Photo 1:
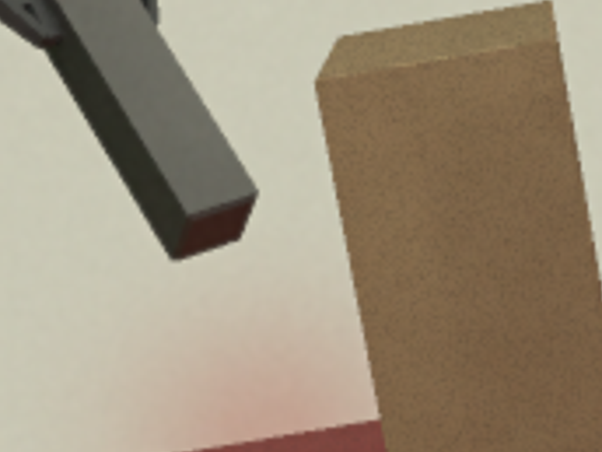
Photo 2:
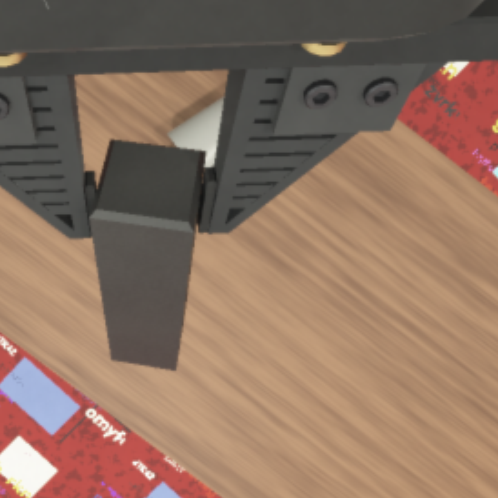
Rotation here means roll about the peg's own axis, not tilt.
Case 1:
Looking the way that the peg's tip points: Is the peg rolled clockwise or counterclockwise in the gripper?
Clockwise
